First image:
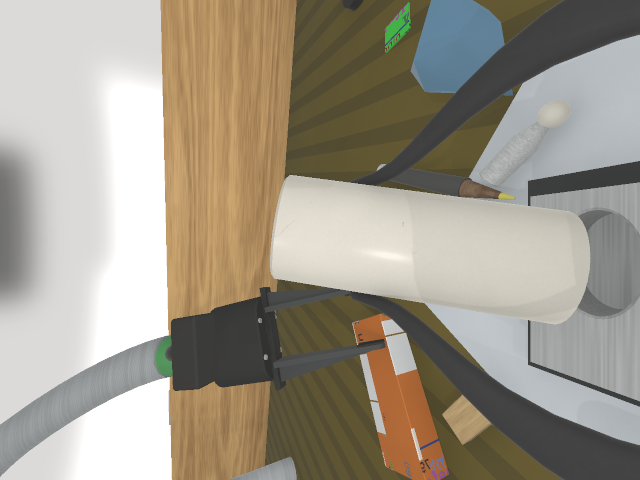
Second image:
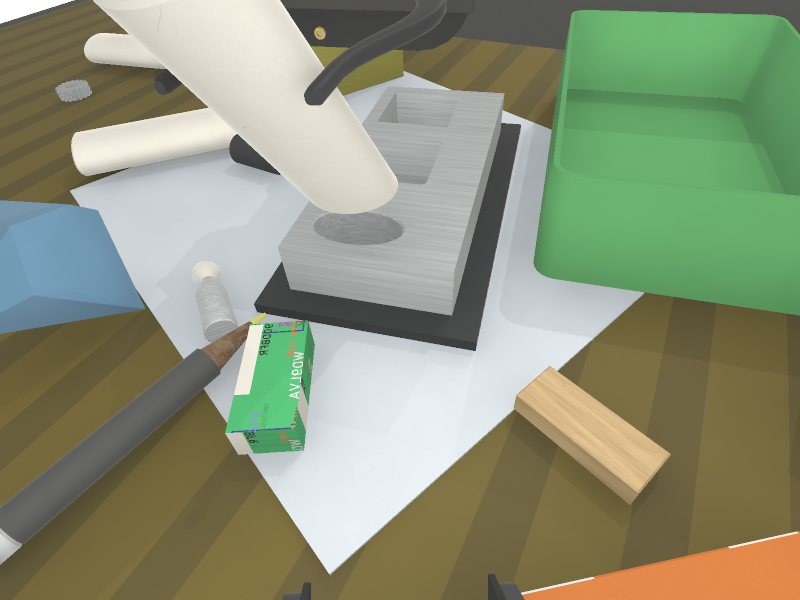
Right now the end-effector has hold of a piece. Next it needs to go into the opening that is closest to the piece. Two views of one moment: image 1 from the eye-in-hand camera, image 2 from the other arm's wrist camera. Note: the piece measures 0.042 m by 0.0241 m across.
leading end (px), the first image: [560, 267]
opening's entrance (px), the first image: [594, 263]
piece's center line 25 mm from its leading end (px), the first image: [490, 257]
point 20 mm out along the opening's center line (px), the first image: [571, 265]
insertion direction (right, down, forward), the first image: [0.90, 0.00, 0.44]
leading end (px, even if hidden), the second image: [352, 188]
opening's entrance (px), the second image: [357, 225]
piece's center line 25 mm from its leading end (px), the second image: [324, 157]
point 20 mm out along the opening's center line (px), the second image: [352, 188]
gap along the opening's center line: 21.4 mm
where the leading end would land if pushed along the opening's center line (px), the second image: [357, 229]
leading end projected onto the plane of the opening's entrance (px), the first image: [585, 265]

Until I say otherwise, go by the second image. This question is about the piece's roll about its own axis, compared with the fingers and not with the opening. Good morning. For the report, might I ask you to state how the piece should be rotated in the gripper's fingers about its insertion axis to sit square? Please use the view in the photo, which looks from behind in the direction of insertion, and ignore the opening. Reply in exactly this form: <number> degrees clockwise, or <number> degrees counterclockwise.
2 degrees clockwise

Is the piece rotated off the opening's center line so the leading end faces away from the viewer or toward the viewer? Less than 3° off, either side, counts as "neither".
away

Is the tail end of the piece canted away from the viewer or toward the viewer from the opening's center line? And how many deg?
25° toward

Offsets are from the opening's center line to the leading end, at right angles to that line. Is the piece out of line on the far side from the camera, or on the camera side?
On the camera side, 2.8 mm.

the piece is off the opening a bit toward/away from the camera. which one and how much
toward, 2.8 mm

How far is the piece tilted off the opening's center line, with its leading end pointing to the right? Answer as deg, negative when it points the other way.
20

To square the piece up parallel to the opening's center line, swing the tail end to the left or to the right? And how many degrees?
20° right
